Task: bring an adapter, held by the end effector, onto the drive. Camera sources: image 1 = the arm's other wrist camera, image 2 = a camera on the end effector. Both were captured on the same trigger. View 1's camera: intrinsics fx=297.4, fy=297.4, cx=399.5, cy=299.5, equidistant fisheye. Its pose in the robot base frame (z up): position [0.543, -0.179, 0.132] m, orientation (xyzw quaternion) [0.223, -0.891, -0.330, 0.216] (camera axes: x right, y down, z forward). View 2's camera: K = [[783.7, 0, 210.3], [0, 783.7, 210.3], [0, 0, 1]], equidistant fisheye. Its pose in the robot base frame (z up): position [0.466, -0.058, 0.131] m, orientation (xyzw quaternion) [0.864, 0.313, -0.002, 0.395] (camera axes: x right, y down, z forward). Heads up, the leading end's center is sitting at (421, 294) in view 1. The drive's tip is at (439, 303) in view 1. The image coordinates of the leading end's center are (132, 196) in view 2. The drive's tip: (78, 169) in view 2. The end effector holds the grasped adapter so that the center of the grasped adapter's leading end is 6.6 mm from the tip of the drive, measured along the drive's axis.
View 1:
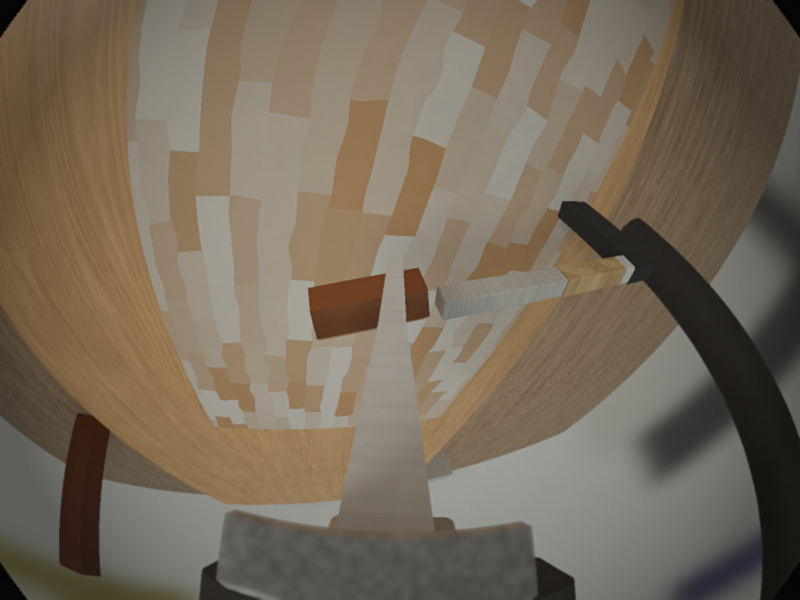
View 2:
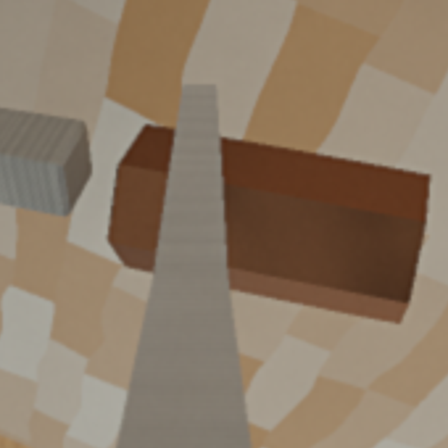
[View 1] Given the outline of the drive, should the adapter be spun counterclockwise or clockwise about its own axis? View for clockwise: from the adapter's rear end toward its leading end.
Clockwise
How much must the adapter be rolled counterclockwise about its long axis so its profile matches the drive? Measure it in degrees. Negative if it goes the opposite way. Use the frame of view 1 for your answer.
-23
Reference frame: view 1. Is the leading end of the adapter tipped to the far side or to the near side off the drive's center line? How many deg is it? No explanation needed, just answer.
0 degrees
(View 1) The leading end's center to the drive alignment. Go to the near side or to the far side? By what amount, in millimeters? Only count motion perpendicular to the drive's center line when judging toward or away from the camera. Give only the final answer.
Far side, 2 mm
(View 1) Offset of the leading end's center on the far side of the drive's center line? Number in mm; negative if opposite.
-2
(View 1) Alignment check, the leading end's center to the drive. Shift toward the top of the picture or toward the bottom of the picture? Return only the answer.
Down
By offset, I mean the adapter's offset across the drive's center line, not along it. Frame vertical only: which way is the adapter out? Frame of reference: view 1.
Toward the top
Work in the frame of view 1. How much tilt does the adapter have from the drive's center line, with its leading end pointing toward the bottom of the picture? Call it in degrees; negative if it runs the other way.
-1
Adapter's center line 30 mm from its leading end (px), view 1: (335, 310)
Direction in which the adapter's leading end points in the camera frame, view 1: [0.97, -0.19, 0.18]
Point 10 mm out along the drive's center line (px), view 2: (151, 182)
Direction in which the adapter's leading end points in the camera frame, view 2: [-0.96, -0.19, 0.20]
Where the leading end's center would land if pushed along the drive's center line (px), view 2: (86, 187)
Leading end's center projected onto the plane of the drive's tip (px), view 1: (439, 291)
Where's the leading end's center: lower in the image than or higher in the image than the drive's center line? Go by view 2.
Lower
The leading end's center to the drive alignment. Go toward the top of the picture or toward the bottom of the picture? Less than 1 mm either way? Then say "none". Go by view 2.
Up
